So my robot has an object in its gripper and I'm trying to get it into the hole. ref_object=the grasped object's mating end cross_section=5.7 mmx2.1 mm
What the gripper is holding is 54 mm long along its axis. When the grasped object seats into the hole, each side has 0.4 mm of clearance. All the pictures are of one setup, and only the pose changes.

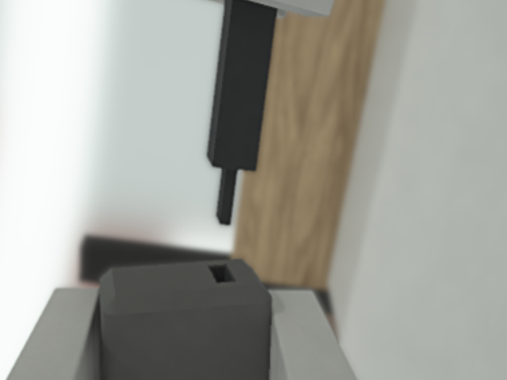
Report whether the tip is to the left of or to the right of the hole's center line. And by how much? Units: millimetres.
0 mm
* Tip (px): [223, 221]

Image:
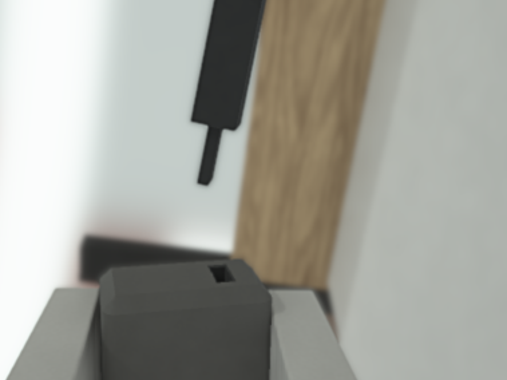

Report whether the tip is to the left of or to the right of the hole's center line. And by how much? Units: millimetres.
Left, 3 mm
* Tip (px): [204, 182]

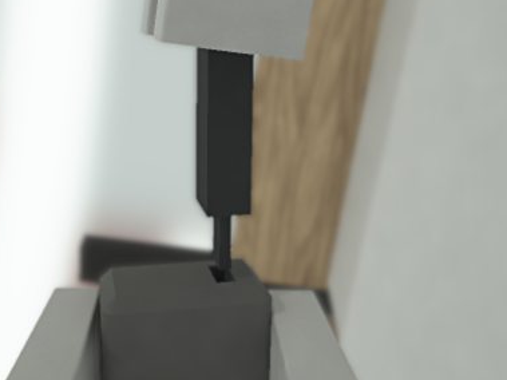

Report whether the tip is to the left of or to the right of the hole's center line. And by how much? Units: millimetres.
0 mm
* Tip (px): [221, 263]

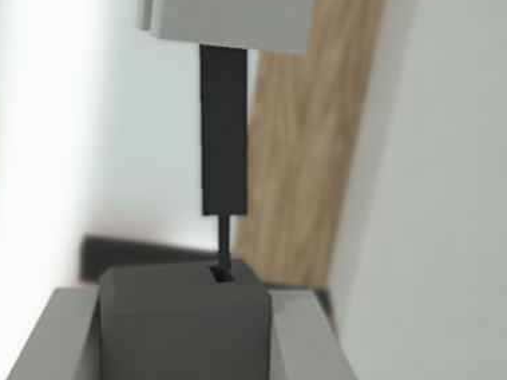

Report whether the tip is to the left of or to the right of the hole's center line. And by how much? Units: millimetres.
0 mm
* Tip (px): [224, 263]

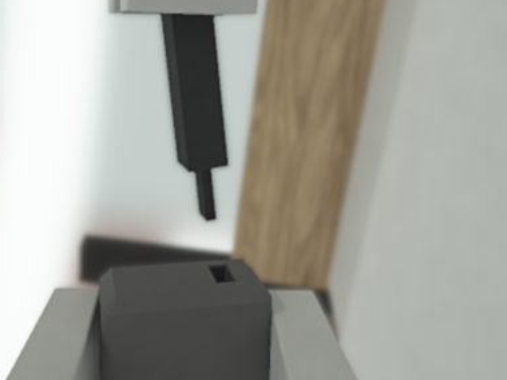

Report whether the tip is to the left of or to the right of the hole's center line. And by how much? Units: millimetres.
Left, 3 mm
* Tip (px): [207, 216]

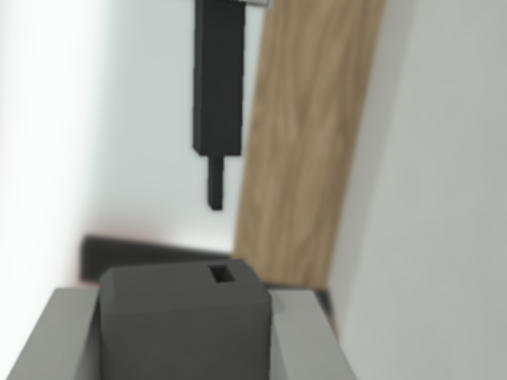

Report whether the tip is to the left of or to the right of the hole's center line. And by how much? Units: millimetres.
Left, 1 mm
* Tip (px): [214, 207]

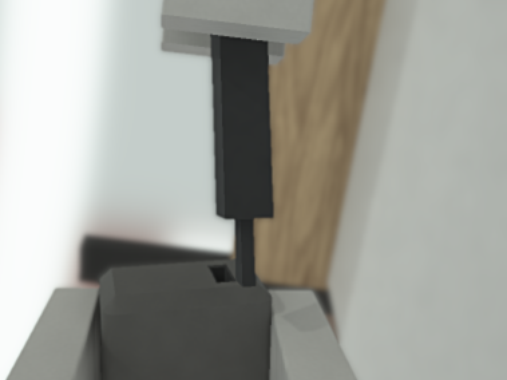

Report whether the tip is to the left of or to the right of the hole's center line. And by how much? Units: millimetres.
Right, 4 mm
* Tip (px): [245, 283]
